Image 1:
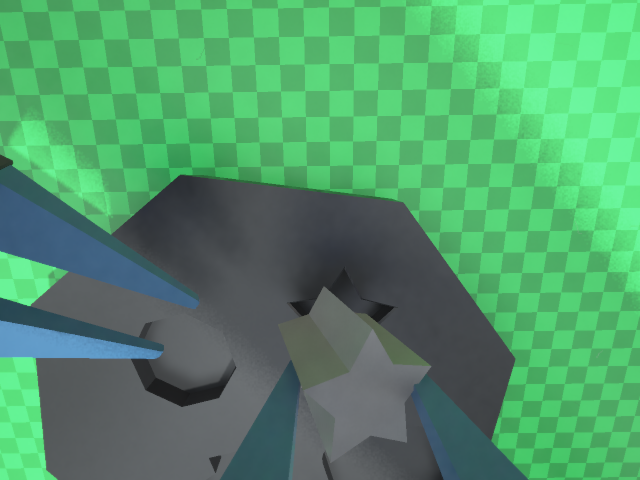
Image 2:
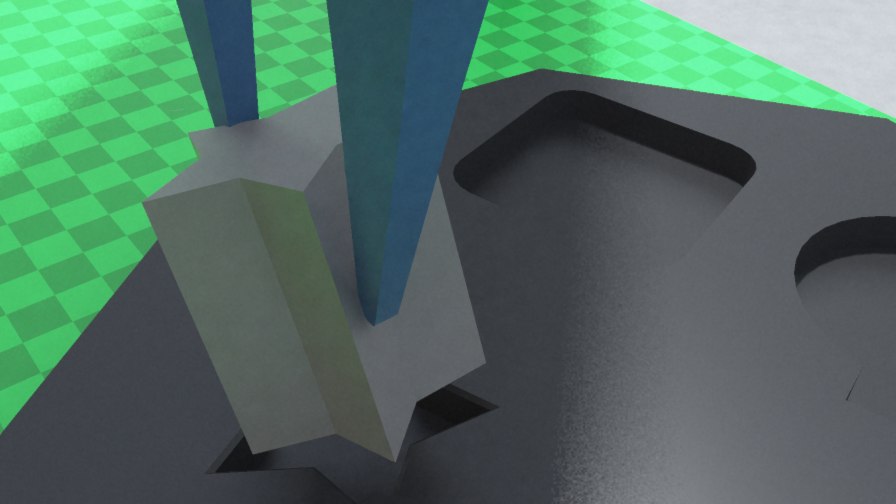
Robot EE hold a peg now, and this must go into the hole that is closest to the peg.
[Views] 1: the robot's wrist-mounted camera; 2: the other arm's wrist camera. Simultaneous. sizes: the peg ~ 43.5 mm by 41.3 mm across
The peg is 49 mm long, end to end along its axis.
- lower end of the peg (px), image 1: (324, 333)
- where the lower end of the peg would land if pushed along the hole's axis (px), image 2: (365, 437)
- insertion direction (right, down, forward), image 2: [-0.03, 0.77, 0.64]
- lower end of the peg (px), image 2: (363, 385)
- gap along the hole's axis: 15 mm
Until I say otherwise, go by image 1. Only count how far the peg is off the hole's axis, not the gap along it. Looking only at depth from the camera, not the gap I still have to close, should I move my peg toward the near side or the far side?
Toward the far side.
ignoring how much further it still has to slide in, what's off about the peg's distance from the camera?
it's too close
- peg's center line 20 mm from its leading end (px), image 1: (338, 353)
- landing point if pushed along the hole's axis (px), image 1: (323, 318)
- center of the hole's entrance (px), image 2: (347, 402)
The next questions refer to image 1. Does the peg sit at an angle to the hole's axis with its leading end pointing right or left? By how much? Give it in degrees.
17° left
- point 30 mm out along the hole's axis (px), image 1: (346, 356)
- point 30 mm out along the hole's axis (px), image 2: (340, 291)
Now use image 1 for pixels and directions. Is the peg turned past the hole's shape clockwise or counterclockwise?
counterclockwise
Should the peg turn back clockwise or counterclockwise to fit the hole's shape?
clockwise
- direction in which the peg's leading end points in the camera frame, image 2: [0.22, 0.85, 0.48]
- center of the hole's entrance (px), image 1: (341, 321)
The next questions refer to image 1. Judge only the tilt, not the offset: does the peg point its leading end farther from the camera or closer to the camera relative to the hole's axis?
farther
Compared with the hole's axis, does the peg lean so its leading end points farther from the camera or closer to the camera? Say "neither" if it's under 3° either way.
farther
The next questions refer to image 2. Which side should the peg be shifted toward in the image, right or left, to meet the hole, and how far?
Left, 3 mm
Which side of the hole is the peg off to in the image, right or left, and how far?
Right, 3 mm
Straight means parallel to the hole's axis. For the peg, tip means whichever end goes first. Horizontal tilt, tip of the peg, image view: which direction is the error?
Right
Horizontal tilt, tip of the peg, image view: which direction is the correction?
Left
